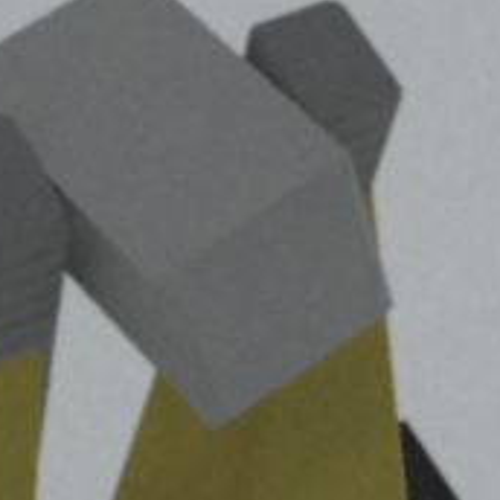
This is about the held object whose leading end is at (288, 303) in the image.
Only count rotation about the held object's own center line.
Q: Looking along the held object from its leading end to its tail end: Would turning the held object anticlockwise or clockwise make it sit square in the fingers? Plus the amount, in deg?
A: 13.8 deg clockwise
